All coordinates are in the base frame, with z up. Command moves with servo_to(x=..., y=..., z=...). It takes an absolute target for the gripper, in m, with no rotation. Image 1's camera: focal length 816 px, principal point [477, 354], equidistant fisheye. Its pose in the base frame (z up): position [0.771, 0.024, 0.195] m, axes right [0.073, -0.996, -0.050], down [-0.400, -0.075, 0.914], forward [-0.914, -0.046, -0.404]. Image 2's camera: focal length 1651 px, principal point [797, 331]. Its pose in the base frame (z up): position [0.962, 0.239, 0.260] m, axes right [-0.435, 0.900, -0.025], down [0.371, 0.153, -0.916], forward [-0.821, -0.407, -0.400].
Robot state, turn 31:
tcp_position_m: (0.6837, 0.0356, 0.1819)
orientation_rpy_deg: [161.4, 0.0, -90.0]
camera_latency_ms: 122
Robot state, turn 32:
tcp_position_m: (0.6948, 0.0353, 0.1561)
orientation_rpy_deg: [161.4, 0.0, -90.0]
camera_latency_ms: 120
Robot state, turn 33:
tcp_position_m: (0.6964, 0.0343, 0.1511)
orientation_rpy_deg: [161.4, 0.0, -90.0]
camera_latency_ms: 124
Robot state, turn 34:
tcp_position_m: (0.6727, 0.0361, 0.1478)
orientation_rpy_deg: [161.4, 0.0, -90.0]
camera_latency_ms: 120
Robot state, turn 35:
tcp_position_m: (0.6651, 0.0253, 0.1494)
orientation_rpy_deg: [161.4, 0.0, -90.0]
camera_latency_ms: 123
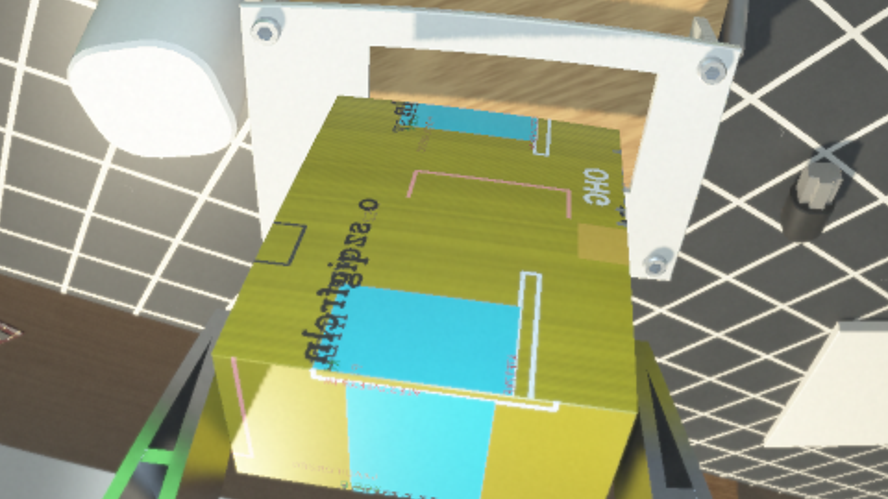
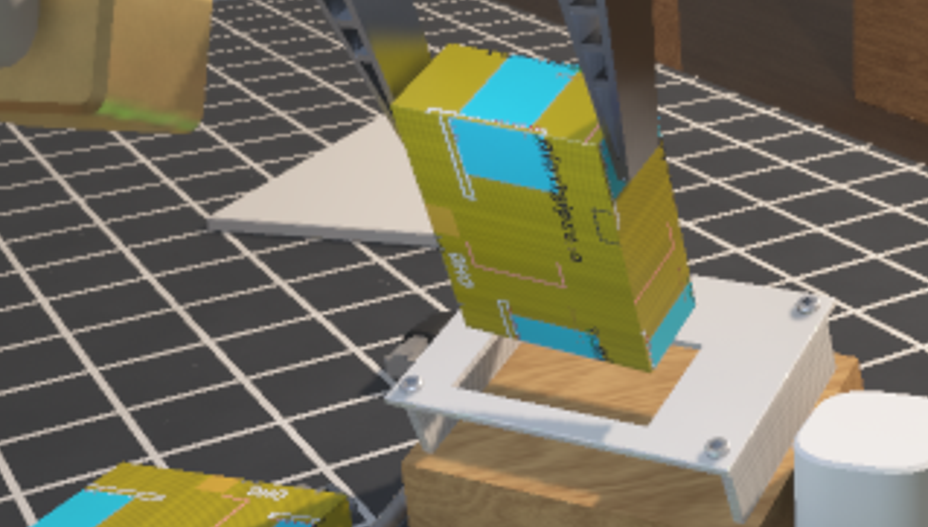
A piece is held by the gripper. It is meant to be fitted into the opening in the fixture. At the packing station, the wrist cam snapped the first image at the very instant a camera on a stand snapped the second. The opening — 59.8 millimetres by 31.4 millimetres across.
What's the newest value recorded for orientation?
[161.4, 0.0, -90.0]
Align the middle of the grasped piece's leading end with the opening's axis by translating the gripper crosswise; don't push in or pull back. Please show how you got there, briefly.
Now at (0.6651, 0.0253, 0.1494)
Move by (-0.0006, -0.0071, 0.0002)
x: 0.6651 - 0.0006 = 0.6645
y: 0.0253 - 0.0071 = 0.0182
z: 0.1494 + 0.0002 = 0.1496
=> servo_to(x=0.6645, y=0.0182, z=0.1496)
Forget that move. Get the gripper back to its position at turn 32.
servo_to(x=0.6948, y=0.0353, z=0.1561)
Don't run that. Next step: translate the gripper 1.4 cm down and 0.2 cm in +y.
servo_to(x=0.6651, y=0.0273, z=0.1354)
